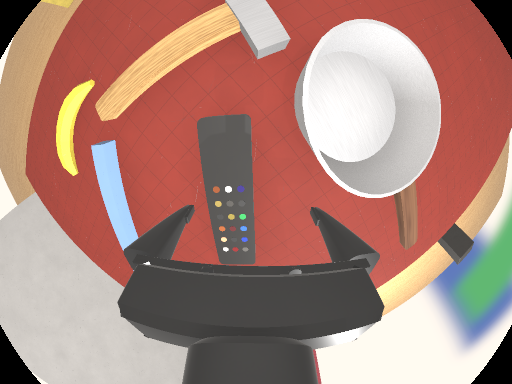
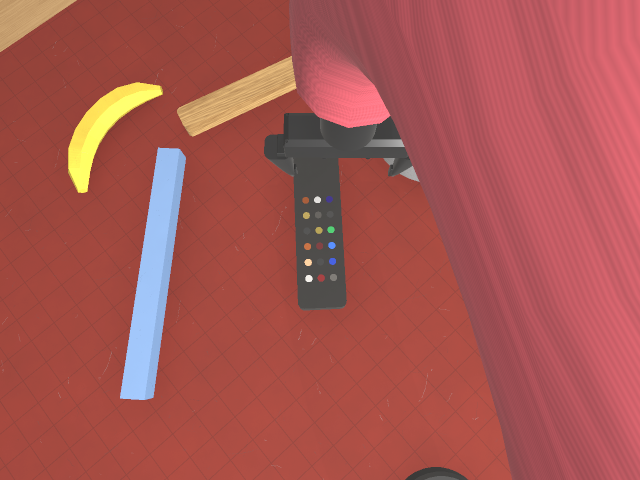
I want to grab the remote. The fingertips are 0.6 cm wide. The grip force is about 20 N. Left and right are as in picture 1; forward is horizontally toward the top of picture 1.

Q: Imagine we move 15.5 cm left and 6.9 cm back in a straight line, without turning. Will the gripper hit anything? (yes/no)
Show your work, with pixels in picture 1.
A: Path of the gripper's tip: [252, 209] to [118, 256]
Height above the table: 6.8 cm to 6.8 cm
Nothing is in the way.
Answer: no
